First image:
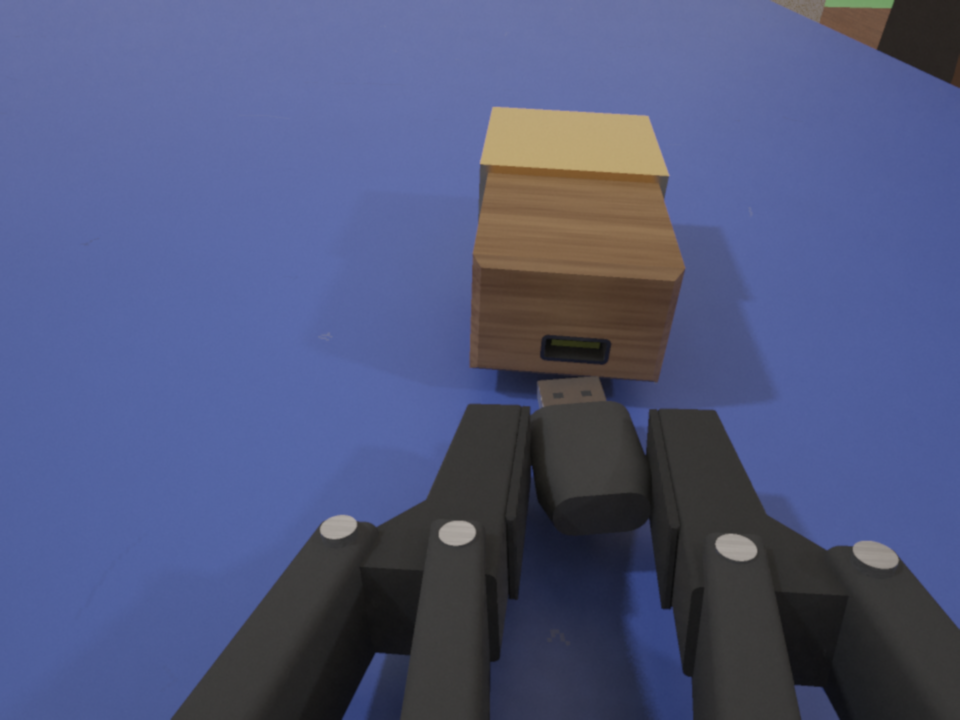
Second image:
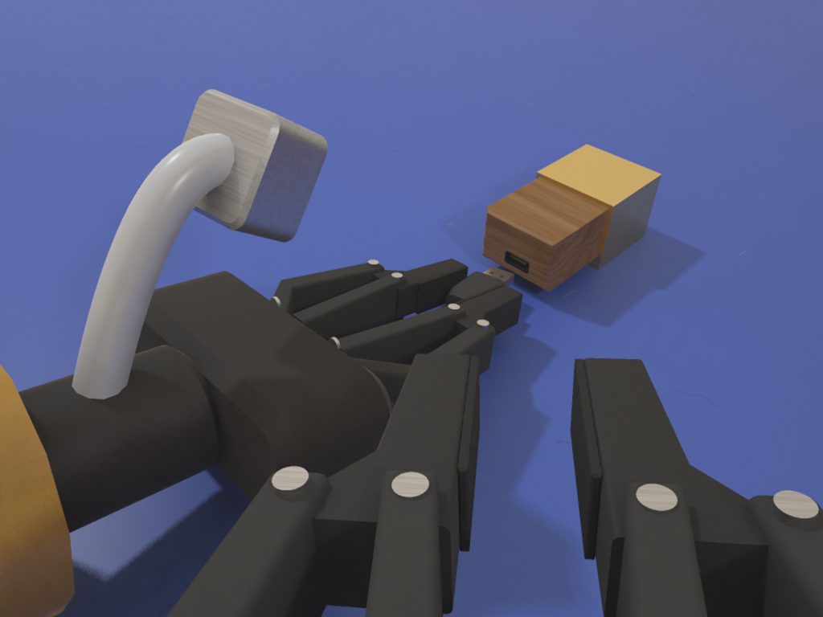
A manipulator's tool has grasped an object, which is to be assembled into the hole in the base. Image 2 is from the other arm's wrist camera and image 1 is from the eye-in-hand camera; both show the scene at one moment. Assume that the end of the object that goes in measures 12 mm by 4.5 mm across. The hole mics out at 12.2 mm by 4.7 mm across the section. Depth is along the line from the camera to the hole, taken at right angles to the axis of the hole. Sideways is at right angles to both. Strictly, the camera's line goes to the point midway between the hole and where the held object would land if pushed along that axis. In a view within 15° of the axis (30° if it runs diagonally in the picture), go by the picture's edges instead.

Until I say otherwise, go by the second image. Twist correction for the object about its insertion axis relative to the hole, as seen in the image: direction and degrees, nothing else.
clockwise 6°

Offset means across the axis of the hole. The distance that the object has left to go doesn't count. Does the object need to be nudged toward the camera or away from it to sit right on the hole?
Toward it

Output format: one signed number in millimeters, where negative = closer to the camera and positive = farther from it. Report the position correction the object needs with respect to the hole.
-4

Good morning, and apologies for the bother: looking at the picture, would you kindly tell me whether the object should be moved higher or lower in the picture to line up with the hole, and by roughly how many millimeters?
Higher, by 1 mm

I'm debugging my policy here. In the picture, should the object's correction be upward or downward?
Upward

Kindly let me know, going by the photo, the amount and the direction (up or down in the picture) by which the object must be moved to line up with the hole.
Up, 1 mm

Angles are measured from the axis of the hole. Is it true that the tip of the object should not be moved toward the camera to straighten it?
No
